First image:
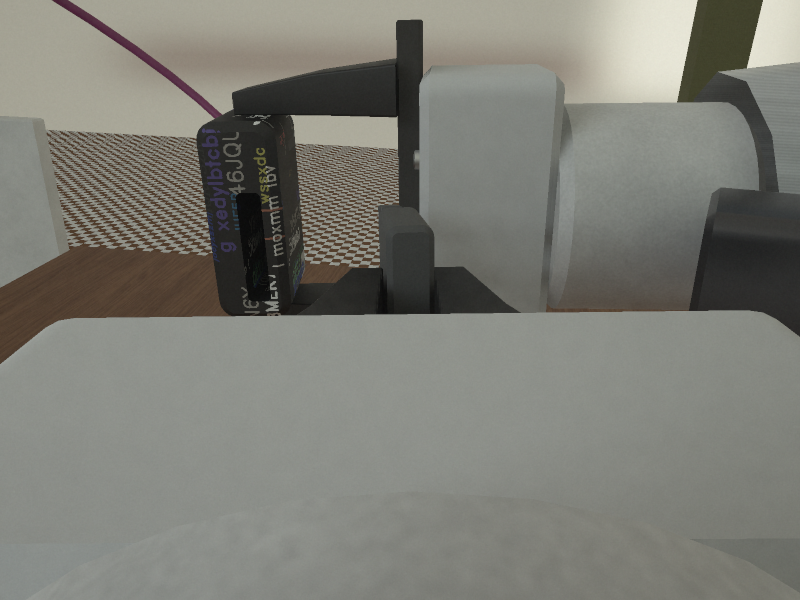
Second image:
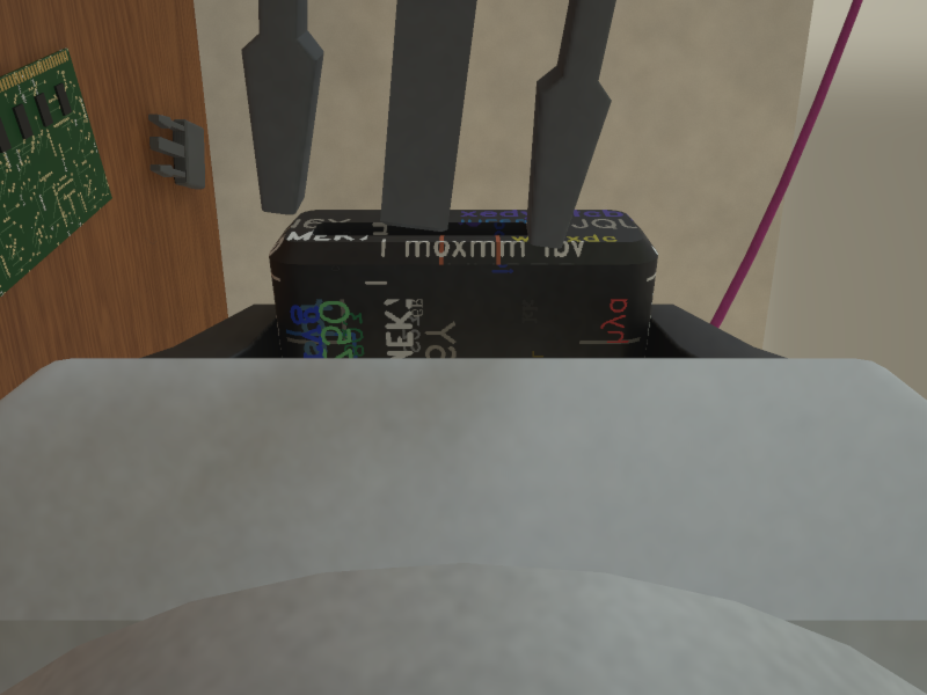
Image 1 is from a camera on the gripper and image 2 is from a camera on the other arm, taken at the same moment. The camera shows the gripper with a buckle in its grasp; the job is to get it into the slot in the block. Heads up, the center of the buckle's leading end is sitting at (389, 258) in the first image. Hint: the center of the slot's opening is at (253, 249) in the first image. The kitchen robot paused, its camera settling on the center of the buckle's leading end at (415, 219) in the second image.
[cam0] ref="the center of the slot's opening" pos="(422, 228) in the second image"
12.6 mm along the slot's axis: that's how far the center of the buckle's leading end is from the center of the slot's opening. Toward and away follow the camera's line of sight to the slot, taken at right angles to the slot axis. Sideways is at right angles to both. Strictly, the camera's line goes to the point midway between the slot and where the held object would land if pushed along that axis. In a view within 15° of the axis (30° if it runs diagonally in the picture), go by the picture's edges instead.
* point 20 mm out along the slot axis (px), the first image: (236, 276)
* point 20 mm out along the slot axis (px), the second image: (418, 81)
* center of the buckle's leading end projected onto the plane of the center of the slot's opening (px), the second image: (419, 343)
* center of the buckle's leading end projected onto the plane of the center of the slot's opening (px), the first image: (390, 241)

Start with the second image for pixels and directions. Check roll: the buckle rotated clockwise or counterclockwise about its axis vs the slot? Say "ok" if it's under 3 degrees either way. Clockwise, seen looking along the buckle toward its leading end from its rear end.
ok

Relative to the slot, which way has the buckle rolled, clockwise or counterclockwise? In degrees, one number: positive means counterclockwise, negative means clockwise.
0

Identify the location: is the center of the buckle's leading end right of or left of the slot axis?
left

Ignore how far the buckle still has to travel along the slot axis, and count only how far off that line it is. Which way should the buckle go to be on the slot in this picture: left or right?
right

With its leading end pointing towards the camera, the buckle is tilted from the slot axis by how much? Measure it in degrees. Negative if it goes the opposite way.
-6

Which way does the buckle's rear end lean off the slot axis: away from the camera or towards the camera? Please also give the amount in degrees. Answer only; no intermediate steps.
6 degrees towards

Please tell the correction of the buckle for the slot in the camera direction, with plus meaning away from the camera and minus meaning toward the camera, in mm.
+36.8 mm

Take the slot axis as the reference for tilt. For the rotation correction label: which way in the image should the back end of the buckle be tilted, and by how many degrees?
Left, 7°
